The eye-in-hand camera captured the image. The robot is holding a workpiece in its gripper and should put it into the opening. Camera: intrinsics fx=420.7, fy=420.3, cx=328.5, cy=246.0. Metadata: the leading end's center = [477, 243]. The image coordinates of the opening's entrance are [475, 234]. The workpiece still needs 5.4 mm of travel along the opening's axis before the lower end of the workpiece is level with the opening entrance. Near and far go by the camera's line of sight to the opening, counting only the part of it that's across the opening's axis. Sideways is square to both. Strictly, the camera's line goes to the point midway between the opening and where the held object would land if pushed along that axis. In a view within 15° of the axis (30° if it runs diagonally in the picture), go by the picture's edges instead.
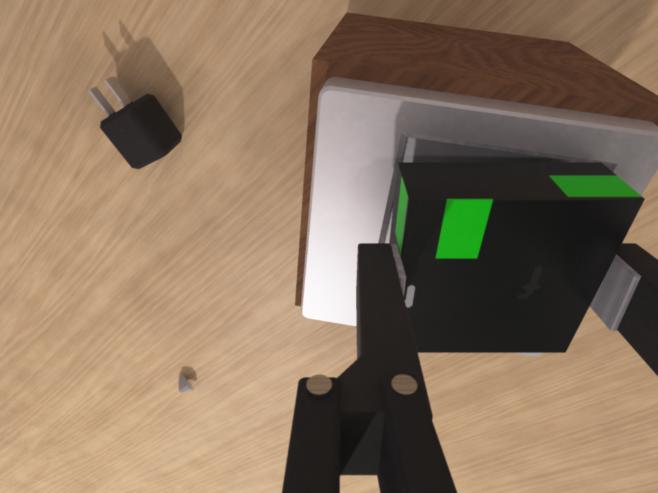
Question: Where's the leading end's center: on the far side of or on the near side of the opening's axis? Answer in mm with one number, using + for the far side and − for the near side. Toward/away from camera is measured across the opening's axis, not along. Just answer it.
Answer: 0.0
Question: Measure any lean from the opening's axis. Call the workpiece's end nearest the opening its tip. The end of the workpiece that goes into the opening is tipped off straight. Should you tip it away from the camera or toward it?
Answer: away
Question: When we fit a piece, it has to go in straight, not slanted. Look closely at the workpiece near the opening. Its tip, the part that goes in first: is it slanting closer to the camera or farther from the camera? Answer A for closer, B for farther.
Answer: A
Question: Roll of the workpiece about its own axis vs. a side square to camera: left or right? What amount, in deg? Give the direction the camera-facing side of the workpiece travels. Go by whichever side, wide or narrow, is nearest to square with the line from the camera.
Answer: right, 31°
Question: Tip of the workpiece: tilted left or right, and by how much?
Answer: Left by 7°
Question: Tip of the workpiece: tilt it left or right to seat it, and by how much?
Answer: Right by 7°
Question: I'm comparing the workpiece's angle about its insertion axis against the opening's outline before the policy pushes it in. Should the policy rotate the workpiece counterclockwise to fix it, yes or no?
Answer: No.
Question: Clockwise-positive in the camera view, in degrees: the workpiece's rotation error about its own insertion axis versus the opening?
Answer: -6°
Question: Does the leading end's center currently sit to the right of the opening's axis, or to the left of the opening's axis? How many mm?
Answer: 0.0 mm
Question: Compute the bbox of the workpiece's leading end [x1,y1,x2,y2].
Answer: [382, 162, 601, 307]
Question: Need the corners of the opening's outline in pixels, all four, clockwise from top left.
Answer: [406, 139], [607, 168], [530, 310], [374, 285]
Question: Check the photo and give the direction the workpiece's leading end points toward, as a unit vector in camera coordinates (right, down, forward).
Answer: [0.00, -0.60, 0.80]
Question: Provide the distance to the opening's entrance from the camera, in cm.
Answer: 15.3 cm
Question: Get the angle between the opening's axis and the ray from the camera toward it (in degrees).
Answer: 35°
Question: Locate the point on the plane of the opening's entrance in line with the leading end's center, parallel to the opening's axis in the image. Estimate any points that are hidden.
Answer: [475, 234]
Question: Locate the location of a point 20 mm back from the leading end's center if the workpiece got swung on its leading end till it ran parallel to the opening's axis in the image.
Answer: [487, 282]
